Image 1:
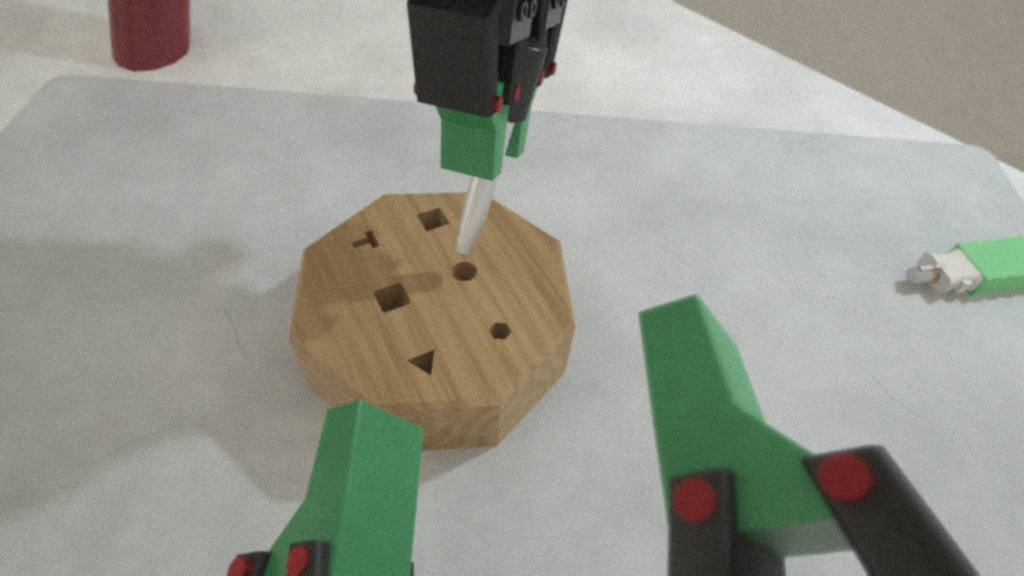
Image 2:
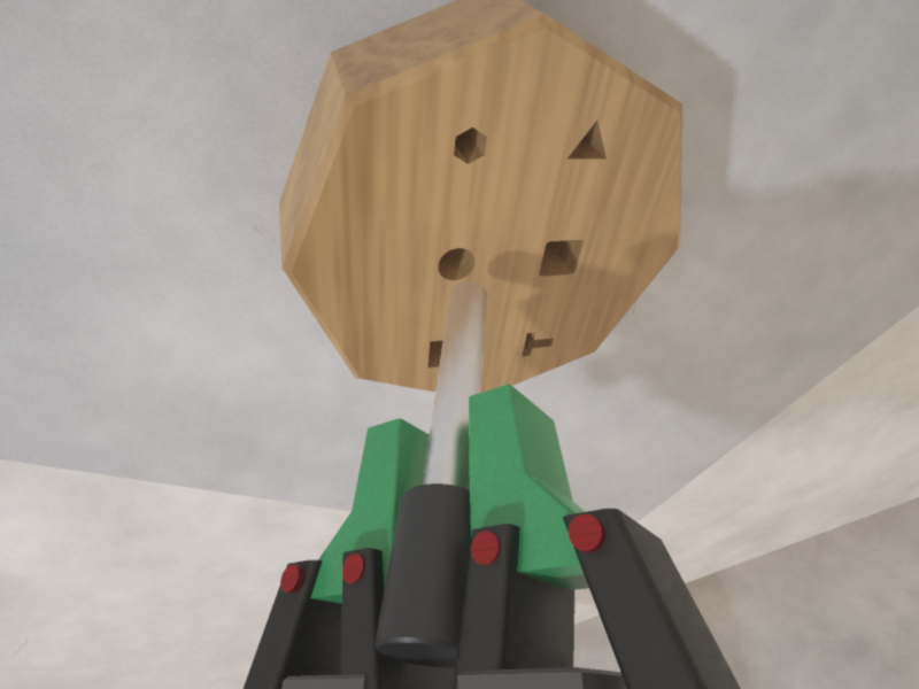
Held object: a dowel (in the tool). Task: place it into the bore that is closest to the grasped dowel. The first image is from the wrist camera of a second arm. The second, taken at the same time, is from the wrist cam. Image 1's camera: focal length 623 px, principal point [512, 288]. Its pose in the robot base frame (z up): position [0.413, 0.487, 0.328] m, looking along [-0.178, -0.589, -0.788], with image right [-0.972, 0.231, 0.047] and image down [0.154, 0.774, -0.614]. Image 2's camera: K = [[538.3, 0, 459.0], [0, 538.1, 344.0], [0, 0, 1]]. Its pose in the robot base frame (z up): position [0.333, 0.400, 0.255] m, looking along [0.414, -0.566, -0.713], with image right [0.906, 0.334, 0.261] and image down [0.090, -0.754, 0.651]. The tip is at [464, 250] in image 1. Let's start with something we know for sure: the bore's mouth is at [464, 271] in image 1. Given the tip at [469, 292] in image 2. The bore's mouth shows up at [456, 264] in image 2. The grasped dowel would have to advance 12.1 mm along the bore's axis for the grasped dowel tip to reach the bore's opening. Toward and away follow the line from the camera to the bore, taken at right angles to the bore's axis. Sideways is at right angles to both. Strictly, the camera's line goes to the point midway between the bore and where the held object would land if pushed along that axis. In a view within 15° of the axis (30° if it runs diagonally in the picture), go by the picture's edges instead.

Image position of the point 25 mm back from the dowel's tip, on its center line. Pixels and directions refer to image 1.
[480, 190]
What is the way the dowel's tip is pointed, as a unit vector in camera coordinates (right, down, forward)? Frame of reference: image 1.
[-0.27, 0.79, 0.55]
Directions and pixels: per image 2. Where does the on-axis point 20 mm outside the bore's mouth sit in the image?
[479, 312]
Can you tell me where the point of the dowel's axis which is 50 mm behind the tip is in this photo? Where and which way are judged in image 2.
[447, 484]
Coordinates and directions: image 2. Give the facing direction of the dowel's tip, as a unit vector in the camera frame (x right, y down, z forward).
[0.09, -0.75, 0.66]
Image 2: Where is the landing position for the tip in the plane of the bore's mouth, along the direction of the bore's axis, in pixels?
[456, 264]
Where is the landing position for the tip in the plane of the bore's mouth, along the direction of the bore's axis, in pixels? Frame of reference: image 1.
[464, 271]
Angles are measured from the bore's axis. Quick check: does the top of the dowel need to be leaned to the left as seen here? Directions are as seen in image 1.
Yes.
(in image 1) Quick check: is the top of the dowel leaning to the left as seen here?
No.
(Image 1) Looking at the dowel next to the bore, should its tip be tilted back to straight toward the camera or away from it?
Its tip should be tilted back away from the camera.
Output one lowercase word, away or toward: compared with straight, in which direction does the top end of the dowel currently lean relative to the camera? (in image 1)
away
